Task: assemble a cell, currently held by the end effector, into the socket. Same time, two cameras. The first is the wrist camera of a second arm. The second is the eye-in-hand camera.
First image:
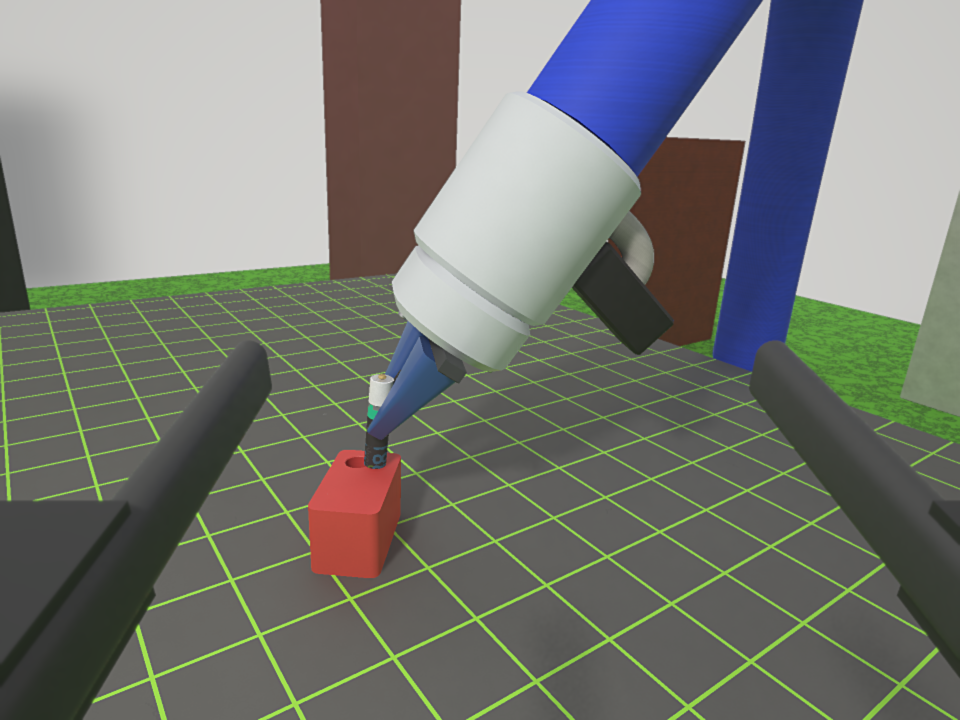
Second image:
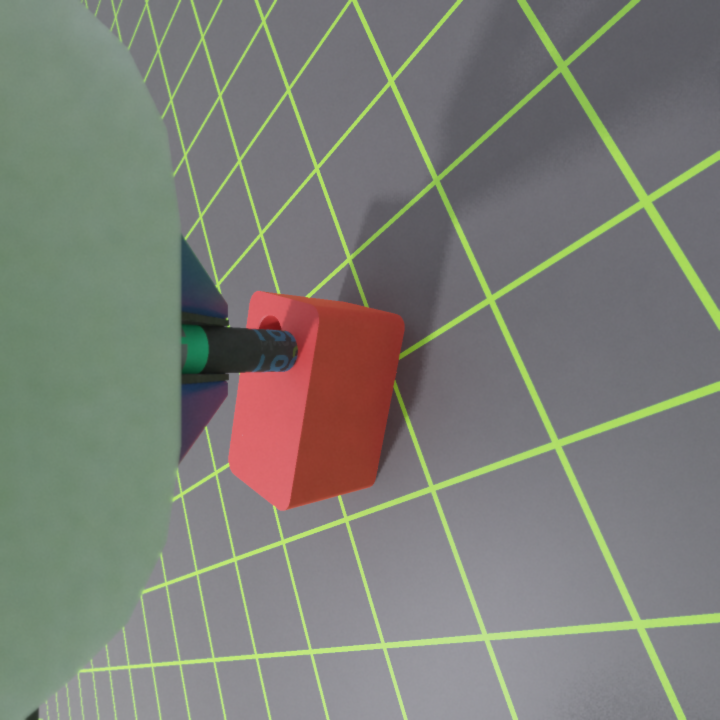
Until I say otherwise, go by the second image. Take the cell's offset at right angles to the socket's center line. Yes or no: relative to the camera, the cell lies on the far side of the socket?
No
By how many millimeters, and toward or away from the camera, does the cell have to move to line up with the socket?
8.2 mm away from the camera.
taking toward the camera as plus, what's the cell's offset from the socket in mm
+8.2 mm
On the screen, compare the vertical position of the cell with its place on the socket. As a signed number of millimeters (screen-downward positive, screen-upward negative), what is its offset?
+3.6 mm
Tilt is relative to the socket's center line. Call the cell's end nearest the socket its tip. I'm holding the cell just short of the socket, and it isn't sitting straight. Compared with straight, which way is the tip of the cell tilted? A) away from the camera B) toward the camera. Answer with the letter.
A
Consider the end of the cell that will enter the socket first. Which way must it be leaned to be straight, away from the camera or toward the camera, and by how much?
Toward the camera, 4.8°
